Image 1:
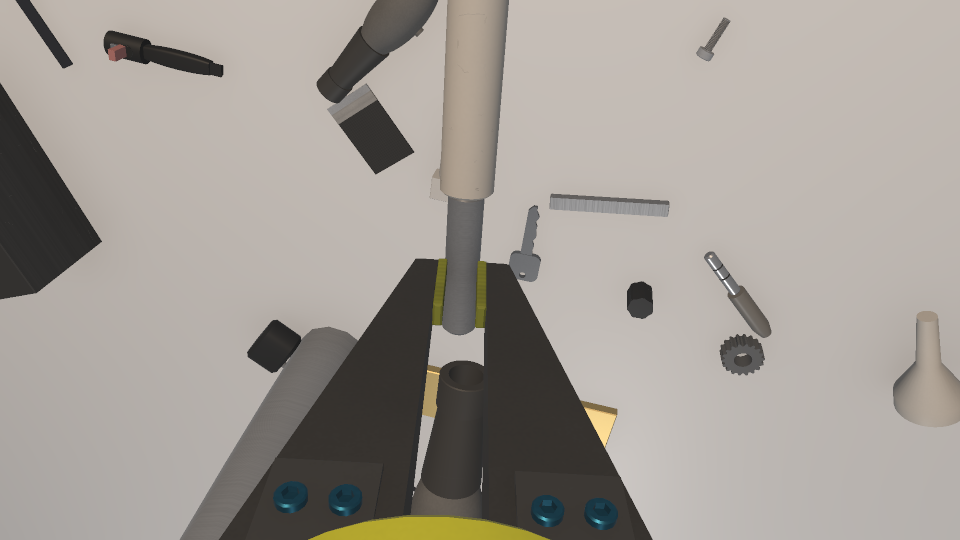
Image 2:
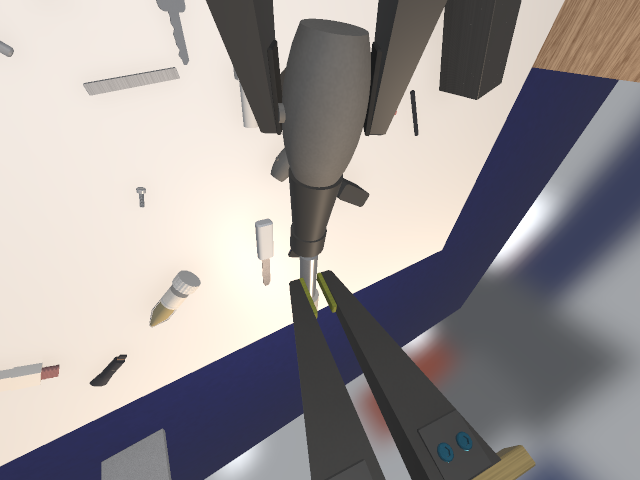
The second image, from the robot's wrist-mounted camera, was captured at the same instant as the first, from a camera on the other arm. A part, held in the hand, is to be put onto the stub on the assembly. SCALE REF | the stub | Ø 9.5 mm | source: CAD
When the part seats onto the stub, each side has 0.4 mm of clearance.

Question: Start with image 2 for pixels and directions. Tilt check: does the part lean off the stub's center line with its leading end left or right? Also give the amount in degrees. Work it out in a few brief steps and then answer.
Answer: Leading end at (306, 244)
50 mm back along its center line: (320, 141)
If it were straight, that would be at (308, 139)
The difference has a component of 11.4 px right
At about 3.2 px/mm, that's 11.4 / 3.2 = 3.6 mm
Its rear end leans asin(3.6 / 50) = 4° that way, so its leading end points left
Answer: left, 4°
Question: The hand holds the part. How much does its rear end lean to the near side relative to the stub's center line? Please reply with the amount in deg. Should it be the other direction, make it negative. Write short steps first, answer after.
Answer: Leading end at (306, 244)
50 mm back along its center line: (320, 141)
If it were straight, that would be at (308, 139)
The difference has a component of 0.4 px to the near side
At about 1.55 px/mm, that's 0.4 / 1.55 = 0.3 mm
Its rear end leans asin(0.3 / 50) = 0° that way
Answer: 0
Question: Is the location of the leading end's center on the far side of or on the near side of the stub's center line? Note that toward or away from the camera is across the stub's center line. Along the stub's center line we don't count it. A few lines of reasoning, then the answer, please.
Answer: Image 2: leading end at (306, 244), stub at (308, 251)
Image 1: leading end at (466, 374), stub at (458, 328)
Let g be the gap along the axis, d the offset away from image 2's camera, and s the offset to the right in image 2
s ≈ -1.1 mm
In image 2 it looks 3.3 mm out along the axis: 0.63 g + 0.77 d + 0.01 s = 3.3
In image 1 it looks 13.2 mm out along the axis: 0.84 g - 0.5 d + 0.19 s = 13.2
Solving: g = 12.5 mm, d = -5.9 mm
Answer: near side
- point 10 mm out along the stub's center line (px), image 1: (456, 357)
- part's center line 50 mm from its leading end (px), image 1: (447, 504)
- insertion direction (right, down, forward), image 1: [0.07, -0.89, -0.46]
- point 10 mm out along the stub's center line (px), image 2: (309, 238)
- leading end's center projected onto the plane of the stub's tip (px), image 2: (306, 260)
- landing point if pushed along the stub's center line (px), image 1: (468, 338)
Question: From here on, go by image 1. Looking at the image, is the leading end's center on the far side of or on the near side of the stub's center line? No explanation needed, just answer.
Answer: near side
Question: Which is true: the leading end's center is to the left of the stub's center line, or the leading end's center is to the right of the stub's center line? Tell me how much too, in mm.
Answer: right, 3.1 mm
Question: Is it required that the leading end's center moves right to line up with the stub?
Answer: no
